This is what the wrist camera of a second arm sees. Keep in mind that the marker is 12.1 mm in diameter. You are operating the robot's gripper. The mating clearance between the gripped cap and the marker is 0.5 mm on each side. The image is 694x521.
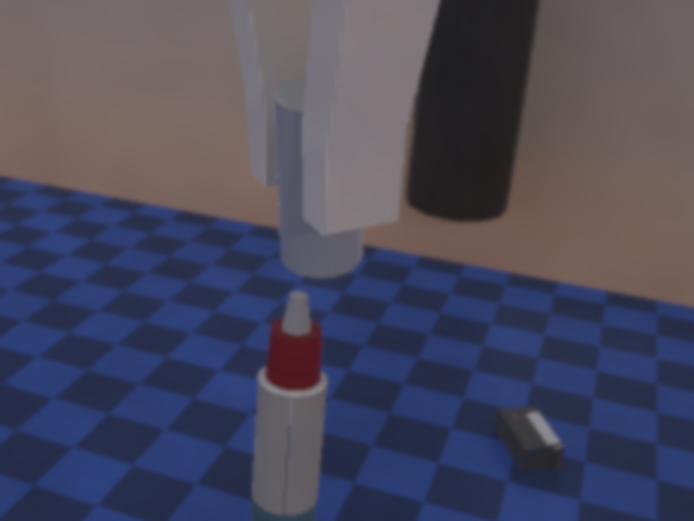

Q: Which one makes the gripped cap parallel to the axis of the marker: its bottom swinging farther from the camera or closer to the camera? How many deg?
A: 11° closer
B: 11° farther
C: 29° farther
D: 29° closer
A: A
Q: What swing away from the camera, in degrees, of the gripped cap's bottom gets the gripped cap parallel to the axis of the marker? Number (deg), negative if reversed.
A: -11
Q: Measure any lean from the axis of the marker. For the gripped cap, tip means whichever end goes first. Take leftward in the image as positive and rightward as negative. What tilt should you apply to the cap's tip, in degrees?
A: 5°
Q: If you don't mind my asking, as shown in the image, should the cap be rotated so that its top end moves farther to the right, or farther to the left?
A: Its top end should move 5° farther to the right.
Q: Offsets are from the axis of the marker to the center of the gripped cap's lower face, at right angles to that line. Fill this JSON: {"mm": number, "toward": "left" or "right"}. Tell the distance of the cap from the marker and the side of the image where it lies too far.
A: {"mm": 4.0, "toward": "right"}
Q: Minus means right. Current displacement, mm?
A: -4.0 mm
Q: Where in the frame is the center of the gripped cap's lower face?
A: (321, 255)
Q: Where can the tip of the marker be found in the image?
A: (298, 295)
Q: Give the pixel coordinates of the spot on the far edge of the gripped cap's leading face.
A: (321, 233)
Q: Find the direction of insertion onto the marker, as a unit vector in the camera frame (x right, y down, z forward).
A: [-0.04, 0.92, 0.39]
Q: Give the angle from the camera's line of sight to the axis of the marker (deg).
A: 65°
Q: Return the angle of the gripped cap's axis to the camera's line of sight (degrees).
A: 56°
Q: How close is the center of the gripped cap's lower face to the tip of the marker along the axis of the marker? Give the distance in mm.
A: 10.0 mm
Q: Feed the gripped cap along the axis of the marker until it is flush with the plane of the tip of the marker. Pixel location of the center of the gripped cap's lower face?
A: (317, 300)
